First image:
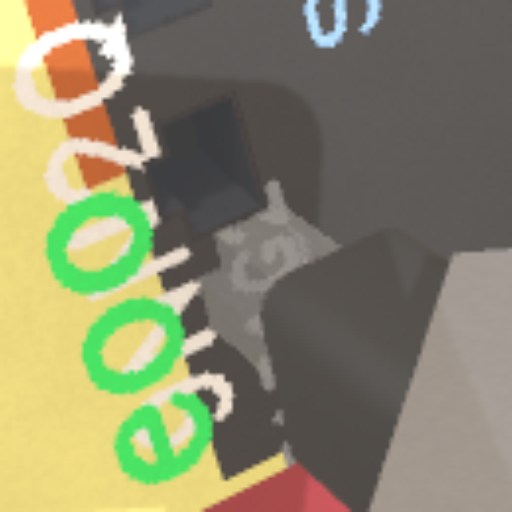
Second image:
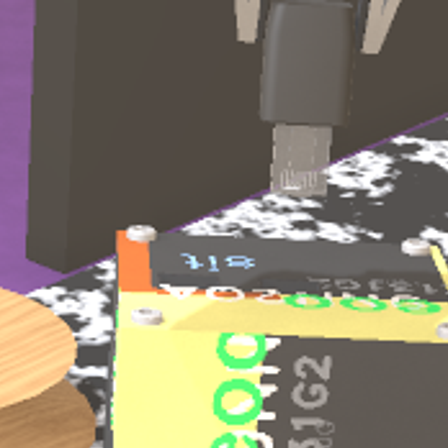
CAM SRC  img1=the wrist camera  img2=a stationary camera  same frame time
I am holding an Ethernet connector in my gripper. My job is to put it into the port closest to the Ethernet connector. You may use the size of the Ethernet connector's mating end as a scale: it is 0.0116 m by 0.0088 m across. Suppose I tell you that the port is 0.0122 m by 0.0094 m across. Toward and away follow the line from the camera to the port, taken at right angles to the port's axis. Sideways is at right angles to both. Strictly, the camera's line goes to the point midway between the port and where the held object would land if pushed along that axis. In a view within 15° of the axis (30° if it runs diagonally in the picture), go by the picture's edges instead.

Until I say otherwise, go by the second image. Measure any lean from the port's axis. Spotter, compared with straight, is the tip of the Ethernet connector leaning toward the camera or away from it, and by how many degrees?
Toward the camera, 4.2°
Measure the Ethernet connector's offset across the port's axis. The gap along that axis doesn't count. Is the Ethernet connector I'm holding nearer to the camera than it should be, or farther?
It's nearer than it should be.
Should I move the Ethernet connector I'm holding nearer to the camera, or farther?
I should move it farther.
